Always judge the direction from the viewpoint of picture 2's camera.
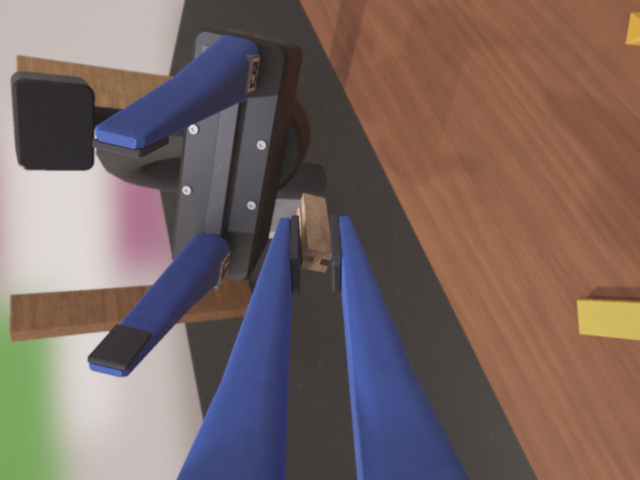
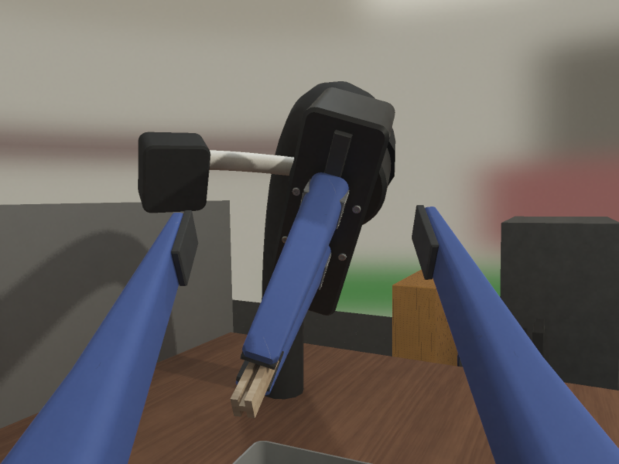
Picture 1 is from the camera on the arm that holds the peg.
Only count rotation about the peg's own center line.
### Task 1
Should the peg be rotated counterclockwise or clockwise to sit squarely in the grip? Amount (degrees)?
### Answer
19° clockwise
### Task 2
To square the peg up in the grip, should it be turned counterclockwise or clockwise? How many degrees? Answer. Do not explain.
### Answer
19° clockwise
